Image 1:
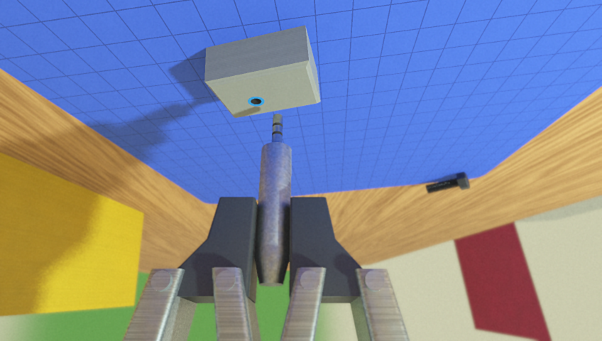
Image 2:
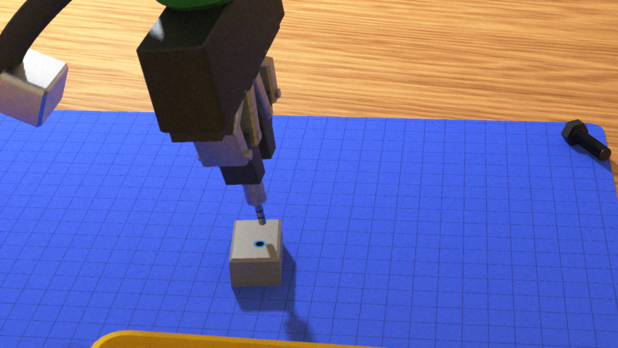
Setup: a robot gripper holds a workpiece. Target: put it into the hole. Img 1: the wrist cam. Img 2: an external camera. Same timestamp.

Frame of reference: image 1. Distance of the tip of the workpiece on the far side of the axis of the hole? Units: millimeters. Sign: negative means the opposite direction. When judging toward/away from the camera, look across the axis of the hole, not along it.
-0.6
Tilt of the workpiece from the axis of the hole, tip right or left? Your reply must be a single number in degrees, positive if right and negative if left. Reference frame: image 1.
5
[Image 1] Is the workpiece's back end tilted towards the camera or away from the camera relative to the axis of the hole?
Towards
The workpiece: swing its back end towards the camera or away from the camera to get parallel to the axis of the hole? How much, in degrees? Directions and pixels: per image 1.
Away, 7°
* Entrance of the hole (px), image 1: (256, 101)
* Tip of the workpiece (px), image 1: (277, 115)
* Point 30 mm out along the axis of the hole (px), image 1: (258, 182)
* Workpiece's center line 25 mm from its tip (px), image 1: (275, 180)
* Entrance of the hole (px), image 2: (259, 243)
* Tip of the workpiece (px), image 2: (262, 223)
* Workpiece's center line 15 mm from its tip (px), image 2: (256, 198)
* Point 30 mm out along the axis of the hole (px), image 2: (255, 189)
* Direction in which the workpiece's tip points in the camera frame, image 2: [0.18, 0.82, 0.55]
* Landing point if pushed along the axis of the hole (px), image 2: (263, 235)
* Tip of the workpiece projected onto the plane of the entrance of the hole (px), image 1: (277, 99)
